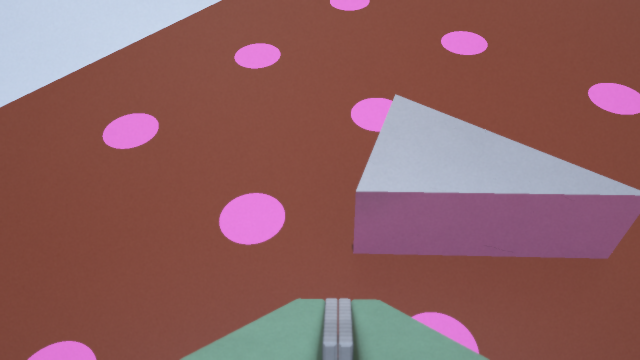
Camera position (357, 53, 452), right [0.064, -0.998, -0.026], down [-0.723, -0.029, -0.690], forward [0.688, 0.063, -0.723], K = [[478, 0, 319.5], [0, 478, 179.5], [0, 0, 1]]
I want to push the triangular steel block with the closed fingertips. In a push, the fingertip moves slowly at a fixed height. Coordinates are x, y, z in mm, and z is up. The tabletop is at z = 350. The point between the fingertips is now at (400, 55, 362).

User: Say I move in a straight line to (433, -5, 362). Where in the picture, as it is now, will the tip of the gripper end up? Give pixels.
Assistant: (592, 217)

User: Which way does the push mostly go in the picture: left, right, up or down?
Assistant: right

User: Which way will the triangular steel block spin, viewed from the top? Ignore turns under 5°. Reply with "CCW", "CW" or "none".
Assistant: CCW

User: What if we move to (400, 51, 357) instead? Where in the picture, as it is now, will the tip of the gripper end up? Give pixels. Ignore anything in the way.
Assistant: (355, 349)

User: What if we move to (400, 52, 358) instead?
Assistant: (352, 347)
